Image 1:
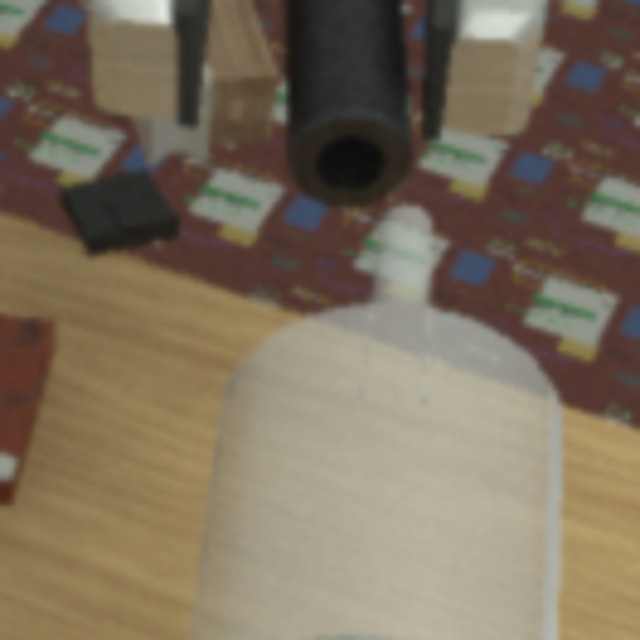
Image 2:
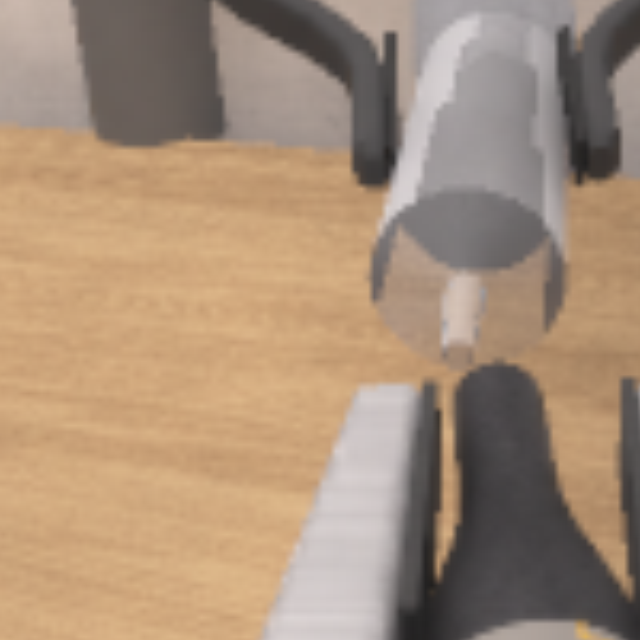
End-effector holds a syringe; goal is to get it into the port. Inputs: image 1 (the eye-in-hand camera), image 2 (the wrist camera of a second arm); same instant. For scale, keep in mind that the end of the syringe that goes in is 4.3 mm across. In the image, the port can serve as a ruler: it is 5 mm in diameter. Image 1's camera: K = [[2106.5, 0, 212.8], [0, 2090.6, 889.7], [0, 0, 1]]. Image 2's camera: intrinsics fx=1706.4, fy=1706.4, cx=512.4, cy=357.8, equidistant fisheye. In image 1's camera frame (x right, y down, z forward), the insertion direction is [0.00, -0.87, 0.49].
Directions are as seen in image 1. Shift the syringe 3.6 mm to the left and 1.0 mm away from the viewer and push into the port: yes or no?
No. Swing the syringe's tail end 6 degrees to the right, pivoting on its tip. Then make that move, and push it straight in.
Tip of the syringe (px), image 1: (406, 225)
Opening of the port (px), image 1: (350, 163)
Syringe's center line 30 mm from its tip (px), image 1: (378, 565)
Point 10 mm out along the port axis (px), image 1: (355, 264)
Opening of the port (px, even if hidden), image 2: (497, 402)
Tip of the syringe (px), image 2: (457, 357)
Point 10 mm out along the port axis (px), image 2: (490, 357)
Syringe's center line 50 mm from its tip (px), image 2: (481, 180)
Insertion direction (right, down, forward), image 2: [0.07, 0.44, -0.90]
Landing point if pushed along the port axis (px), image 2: (460, 391)
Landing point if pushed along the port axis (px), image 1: (401, 148)
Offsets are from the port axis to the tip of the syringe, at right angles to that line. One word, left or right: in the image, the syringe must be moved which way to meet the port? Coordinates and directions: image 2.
right
